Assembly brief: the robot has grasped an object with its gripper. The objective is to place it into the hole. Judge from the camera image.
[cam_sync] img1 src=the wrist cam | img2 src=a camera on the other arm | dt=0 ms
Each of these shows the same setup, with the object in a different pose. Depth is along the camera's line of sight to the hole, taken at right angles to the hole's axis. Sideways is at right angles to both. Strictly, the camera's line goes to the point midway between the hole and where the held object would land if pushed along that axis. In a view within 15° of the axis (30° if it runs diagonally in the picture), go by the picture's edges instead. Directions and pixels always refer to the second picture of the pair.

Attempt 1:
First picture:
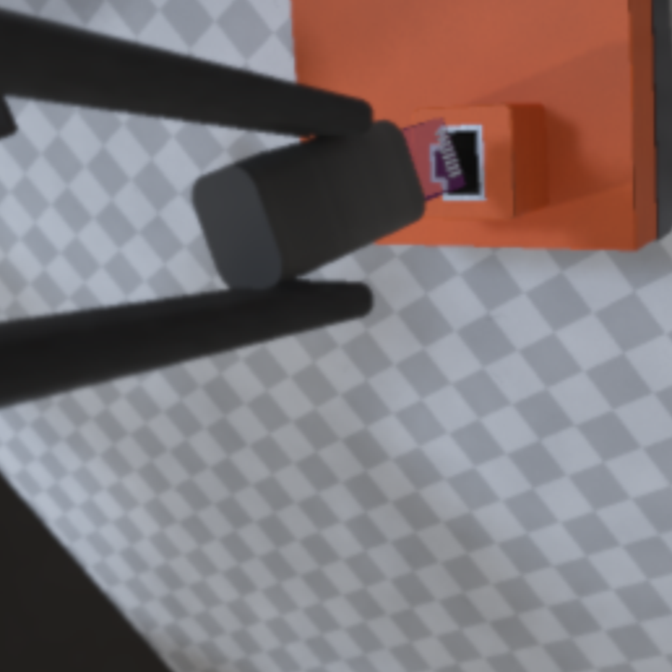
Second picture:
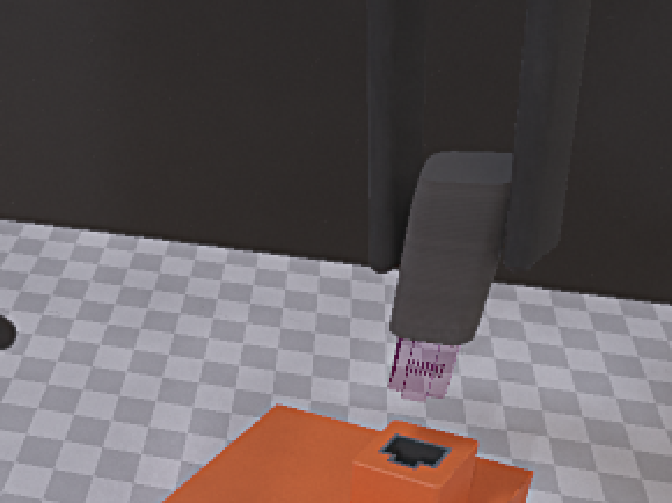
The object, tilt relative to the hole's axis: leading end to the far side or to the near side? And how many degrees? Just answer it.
8° to the far side

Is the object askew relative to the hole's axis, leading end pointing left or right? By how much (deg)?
5° left

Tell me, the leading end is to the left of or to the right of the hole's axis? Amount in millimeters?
0.9 mm left

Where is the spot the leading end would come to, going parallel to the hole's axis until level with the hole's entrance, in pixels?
[411, 441]

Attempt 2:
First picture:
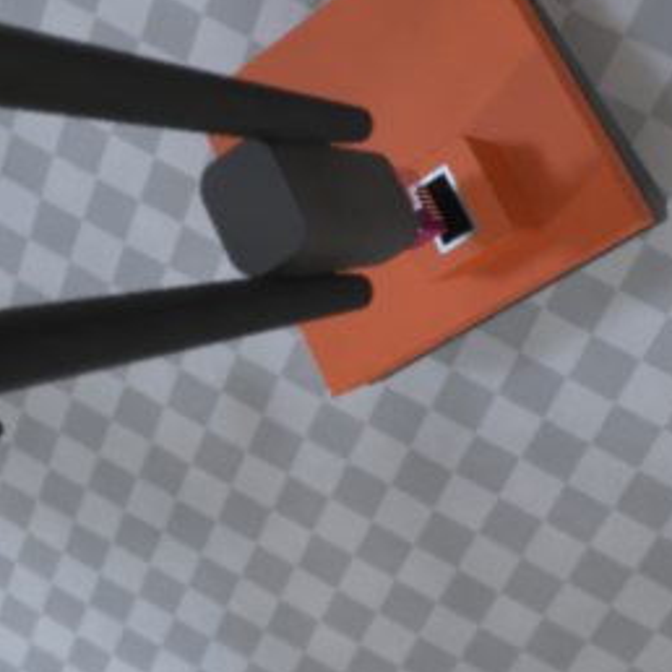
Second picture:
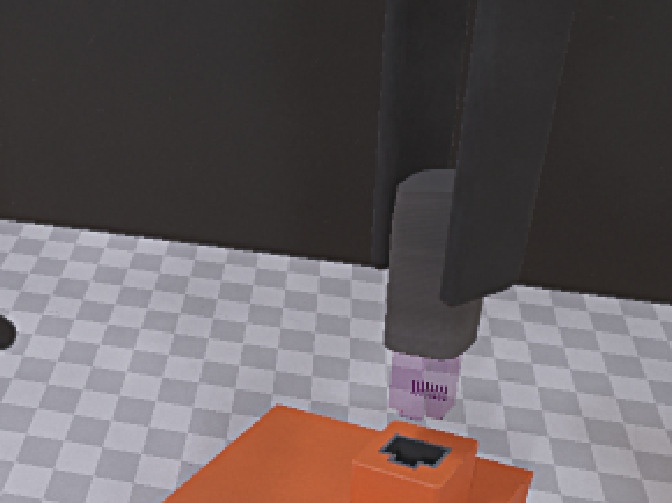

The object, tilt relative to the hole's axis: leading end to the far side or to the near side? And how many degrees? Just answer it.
0°

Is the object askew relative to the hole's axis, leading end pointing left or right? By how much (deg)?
0°

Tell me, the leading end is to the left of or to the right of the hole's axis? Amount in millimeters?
0.1 mm right

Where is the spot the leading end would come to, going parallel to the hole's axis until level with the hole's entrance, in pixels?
[415, 450]

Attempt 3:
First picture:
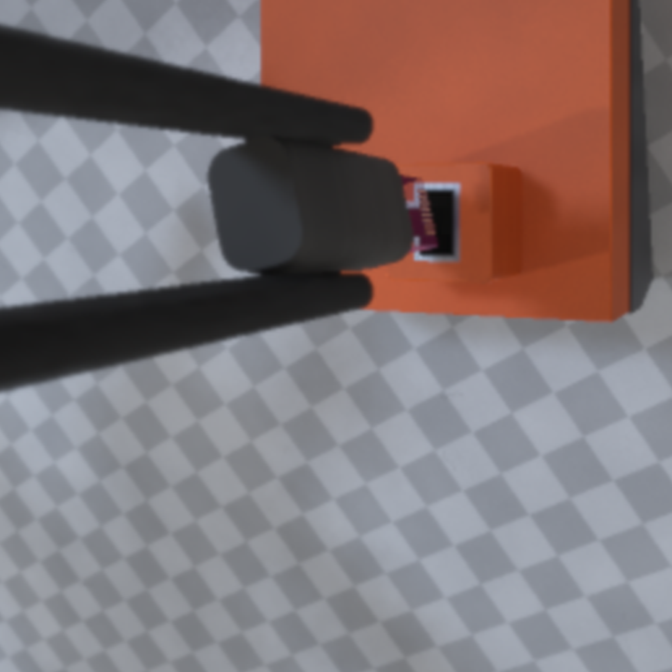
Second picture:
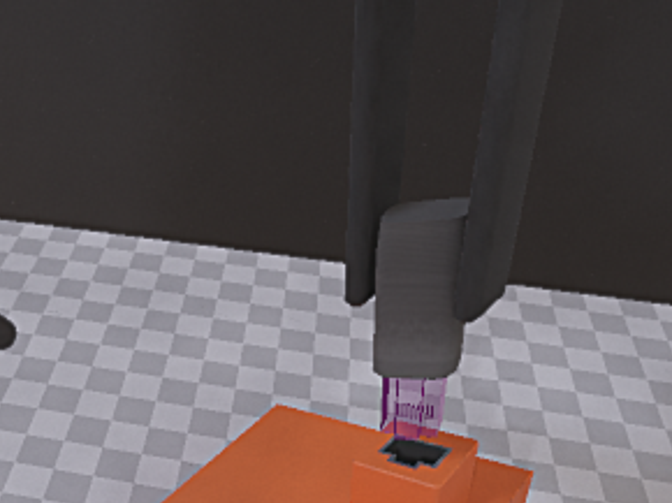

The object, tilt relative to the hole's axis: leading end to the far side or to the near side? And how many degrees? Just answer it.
2° to the near side

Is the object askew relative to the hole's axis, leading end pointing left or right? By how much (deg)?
2° right

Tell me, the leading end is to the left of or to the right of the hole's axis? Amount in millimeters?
1.4 mm left

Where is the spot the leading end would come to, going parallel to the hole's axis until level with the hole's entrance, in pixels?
[408, 452]
